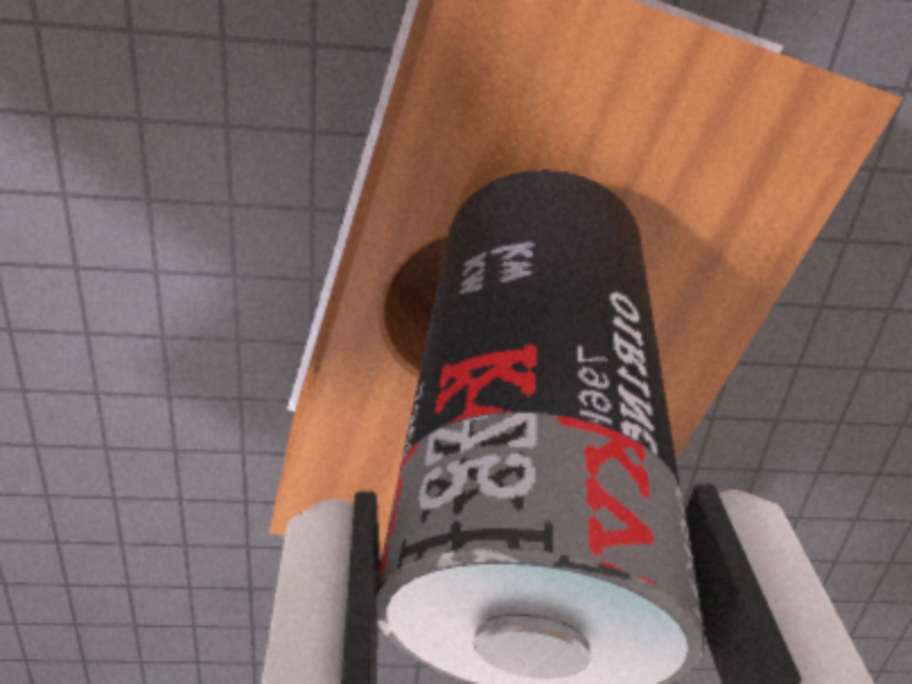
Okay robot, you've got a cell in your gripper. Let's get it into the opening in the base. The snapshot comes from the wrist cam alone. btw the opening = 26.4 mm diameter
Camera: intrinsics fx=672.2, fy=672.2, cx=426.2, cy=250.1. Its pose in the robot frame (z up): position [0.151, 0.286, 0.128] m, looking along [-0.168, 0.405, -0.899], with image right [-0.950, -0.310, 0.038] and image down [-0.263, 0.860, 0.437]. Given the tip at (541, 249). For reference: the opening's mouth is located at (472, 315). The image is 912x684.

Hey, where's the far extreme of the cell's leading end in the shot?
(562, 316)
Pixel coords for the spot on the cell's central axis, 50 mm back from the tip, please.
(531, 638)
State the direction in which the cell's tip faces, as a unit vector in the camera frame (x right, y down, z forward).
[0.15, -0.62, 0.77]
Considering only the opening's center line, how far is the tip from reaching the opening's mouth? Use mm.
3.6 mm
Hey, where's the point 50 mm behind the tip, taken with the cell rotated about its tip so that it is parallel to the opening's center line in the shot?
(678, 560)
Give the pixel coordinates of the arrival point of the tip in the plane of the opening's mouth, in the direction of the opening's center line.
(537, 238)
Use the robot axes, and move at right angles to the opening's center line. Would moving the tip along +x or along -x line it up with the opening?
+x
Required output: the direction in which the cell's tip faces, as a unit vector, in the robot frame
[-0.11, -0.27, -0.96]
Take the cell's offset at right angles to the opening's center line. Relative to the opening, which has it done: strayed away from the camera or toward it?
toward
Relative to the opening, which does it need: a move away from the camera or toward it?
away
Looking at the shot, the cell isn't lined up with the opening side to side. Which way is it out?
Right
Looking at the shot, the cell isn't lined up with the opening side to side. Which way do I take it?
Left
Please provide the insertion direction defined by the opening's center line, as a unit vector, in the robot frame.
[0.00, 0.00, -1.00]
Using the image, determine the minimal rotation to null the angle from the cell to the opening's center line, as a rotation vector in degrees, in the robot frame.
[16, -6, 0]
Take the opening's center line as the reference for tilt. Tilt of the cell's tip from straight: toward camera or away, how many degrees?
Toward, 9°
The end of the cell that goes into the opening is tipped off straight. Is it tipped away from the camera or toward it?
toward
